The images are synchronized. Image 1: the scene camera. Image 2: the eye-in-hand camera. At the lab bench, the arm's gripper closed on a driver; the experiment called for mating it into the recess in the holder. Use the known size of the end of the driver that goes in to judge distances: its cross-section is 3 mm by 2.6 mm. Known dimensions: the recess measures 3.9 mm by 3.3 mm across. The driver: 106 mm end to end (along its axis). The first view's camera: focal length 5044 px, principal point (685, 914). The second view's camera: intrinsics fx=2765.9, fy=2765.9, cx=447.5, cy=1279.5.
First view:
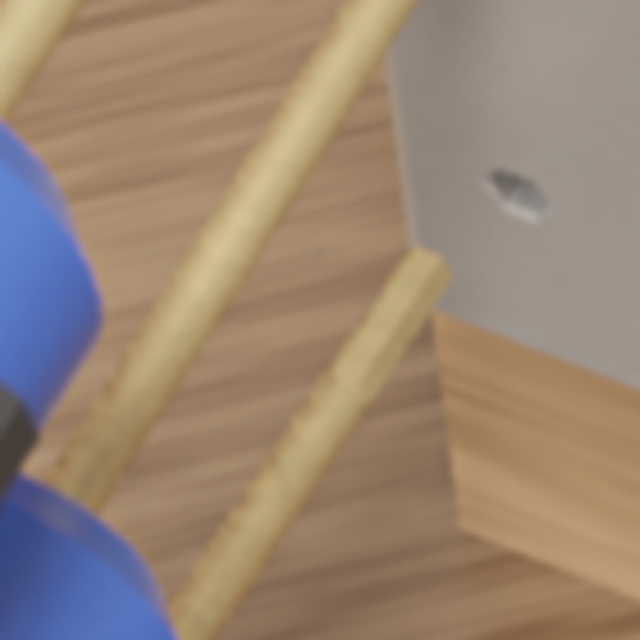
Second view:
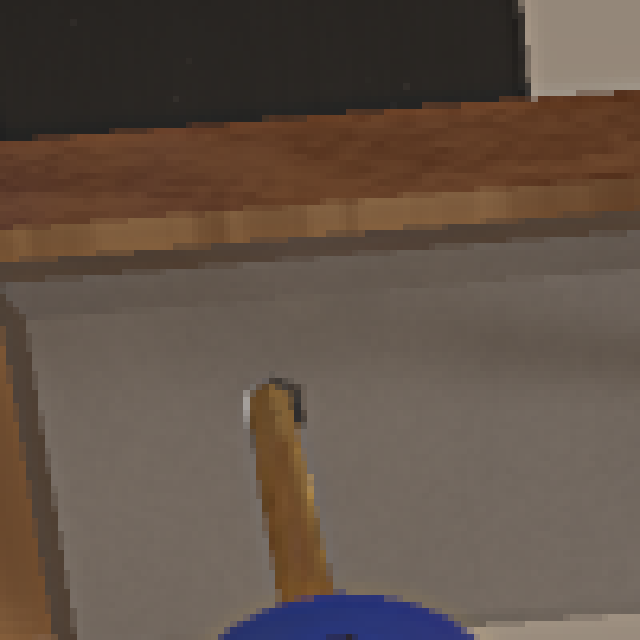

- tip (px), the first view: (430, 264)
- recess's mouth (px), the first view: (517, 195)
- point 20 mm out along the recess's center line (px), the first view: (353, 470)
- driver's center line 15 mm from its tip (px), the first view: (301, 458)
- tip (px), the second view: (269, 406)
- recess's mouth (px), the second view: (274, 408)
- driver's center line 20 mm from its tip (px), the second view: (292, 526)
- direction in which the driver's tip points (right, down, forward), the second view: [-0.12, -0.60, 0.79]
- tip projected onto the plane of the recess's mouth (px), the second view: (270, 372)
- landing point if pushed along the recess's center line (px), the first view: (479, 181)
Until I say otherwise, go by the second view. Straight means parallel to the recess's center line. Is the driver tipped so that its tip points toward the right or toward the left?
Its tip points toward the left.
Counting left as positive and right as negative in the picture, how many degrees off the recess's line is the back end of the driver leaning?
-4°
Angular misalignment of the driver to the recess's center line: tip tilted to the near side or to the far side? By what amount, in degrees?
1 degree to the far side
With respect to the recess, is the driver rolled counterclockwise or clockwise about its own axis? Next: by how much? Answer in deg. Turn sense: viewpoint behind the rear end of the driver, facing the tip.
Unclear from this view: somewhere between 27 degrees clockwise and 6 degrees counterclockwise. A closer look or another angle would help.
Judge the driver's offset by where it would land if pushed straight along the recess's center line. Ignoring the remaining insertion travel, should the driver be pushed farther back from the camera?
Yes.
